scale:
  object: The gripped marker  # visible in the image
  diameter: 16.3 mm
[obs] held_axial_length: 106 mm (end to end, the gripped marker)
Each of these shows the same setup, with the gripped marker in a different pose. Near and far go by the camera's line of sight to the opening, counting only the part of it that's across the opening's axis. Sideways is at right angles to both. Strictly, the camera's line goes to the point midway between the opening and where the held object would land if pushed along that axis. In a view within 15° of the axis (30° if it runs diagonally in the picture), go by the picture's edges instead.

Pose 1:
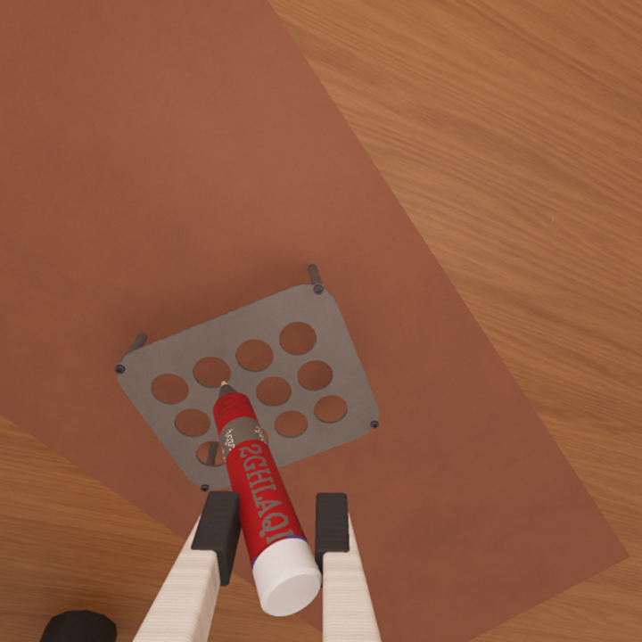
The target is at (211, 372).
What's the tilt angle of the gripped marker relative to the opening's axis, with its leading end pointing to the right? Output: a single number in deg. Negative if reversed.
-16
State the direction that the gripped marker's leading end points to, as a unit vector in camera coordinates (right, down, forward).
[-0.37, -0.38, 0.85]

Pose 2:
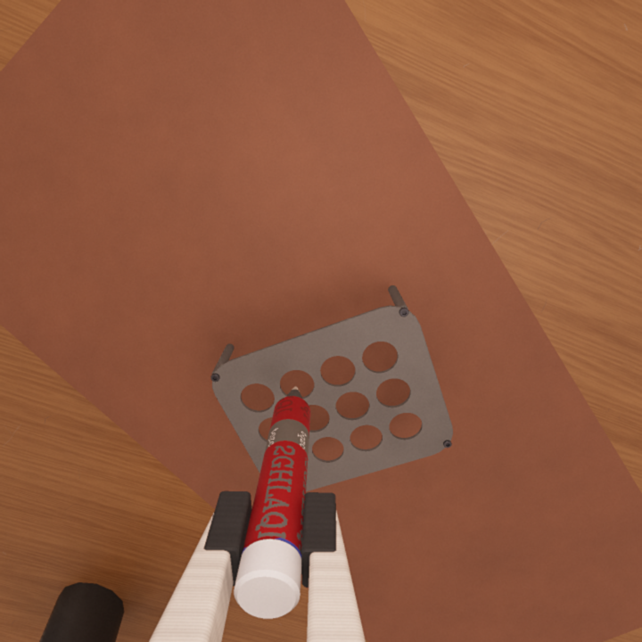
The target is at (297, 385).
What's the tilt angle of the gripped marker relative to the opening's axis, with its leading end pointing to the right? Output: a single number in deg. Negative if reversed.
0
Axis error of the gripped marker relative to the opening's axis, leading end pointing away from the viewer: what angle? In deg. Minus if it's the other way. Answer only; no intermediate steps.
4
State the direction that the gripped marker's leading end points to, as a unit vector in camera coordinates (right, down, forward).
[0.01, -0.33, 0.94]

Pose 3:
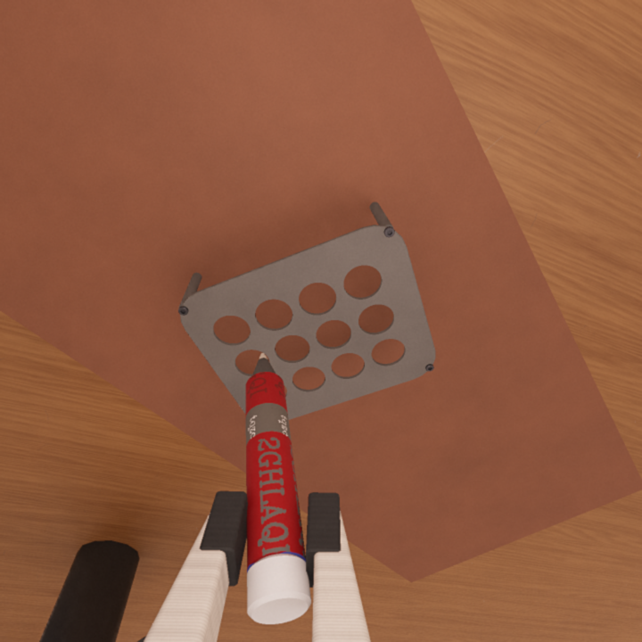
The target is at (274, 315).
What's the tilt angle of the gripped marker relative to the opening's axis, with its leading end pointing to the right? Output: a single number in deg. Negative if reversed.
-5
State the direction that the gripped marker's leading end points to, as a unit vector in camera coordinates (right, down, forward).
[-0.16, -0.55, 0.82]

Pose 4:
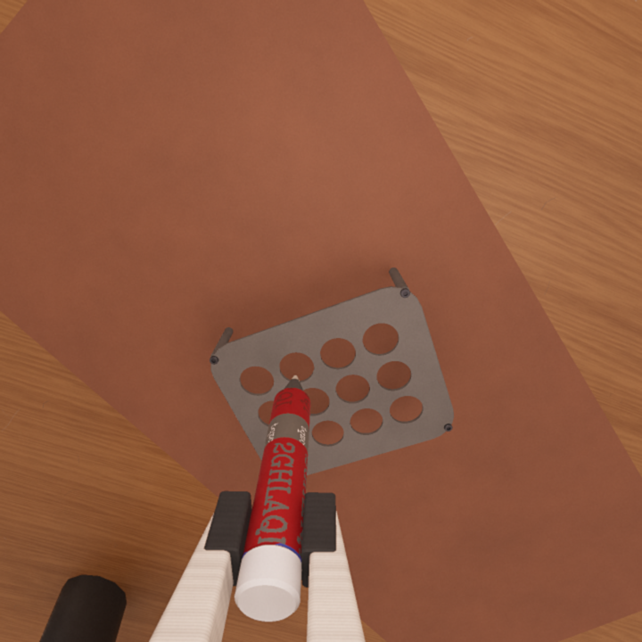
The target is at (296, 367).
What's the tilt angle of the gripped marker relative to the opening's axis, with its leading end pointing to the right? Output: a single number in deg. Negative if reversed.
0
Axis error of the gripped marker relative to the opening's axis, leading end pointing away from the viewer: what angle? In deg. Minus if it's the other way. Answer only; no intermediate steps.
0
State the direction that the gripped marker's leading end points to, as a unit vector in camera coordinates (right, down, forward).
[0.01, -0.40, 0.92]

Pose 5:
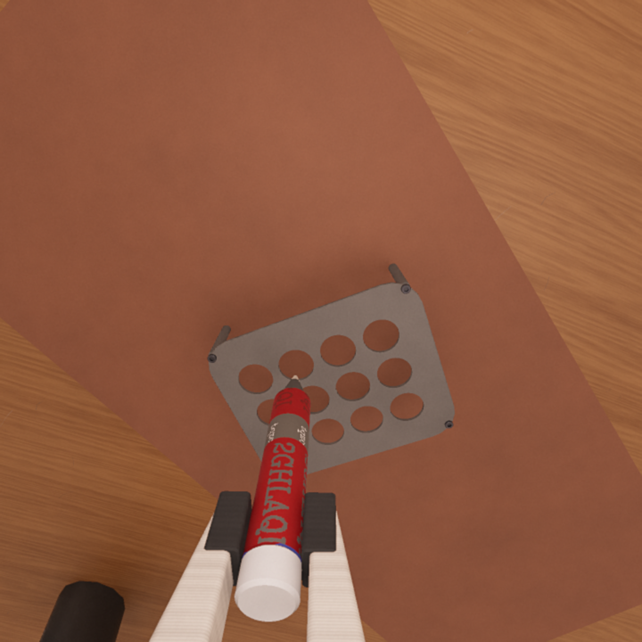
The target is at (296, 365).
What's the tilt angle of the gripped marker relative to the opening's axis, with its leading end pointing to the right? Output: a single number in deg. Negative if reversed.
1
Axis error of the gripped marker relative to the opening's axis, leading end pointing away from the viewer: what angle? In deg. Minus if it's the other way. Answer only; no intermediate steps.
0
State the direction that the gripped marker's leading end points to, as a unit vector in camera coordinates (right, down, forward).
[0.01, -0.40, 0.92]

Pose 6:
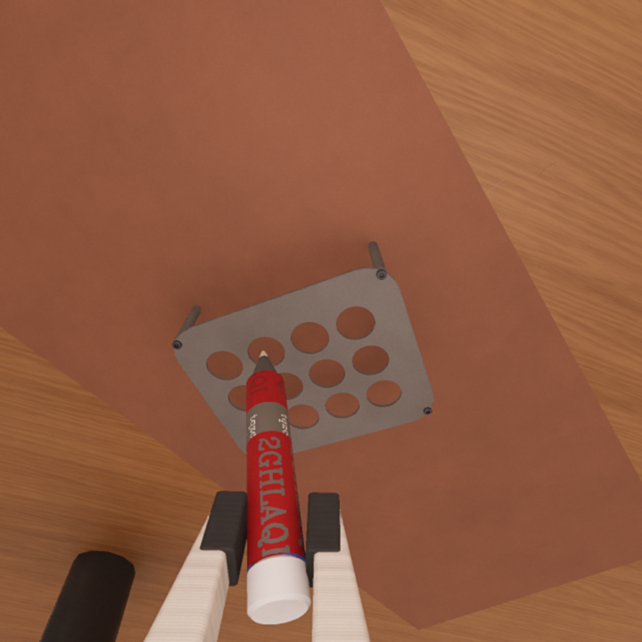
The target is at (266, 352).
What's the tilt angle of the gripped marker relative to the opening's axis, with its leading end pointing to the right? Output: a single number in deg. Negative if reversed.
-10
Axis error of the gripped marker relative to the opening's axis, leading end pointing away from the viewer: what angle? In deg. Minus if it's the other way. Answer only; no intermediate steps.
-2
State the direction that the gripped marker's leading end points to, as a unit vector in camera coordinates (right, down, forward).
[-0.16, -0.56, 0.81]

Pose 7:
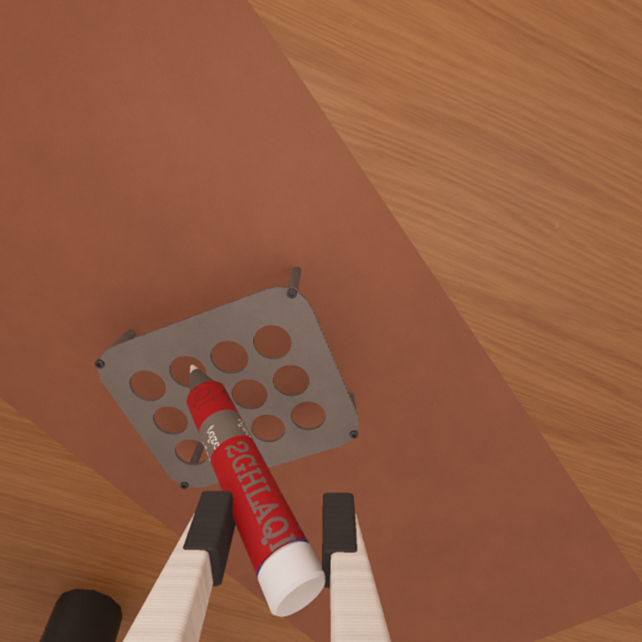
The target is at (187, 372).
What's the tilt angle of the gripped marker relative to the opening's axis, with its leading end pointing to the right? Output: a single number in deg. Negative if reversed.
-31
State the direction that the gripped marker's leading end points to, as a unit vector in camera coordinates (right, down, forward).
[-0.50, -0.49, 0.71]

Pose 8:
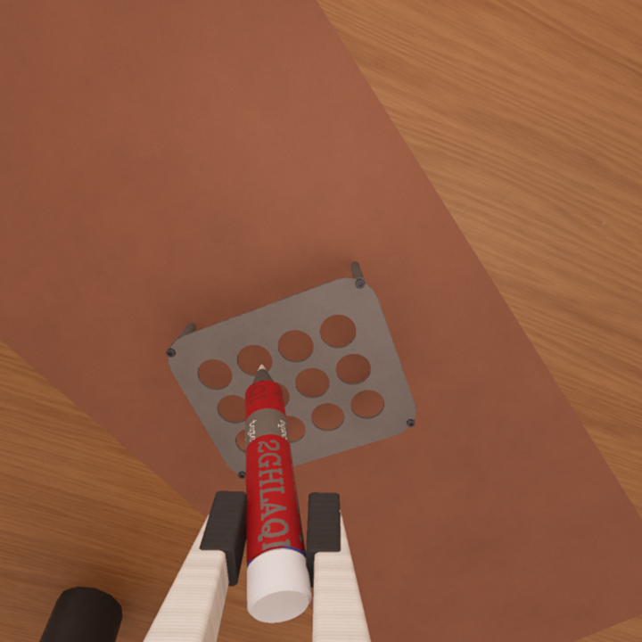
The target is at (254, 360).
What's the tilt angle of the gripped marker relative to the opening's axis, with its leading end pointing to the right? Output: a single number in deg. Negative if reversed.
-12
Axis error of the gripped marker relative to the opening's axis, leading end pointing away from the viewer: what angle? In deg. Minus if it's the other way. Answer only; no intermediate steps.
-3
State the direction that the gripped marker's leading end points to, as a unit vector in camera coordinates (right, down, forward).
[-0.17, -0.47, 0.86]
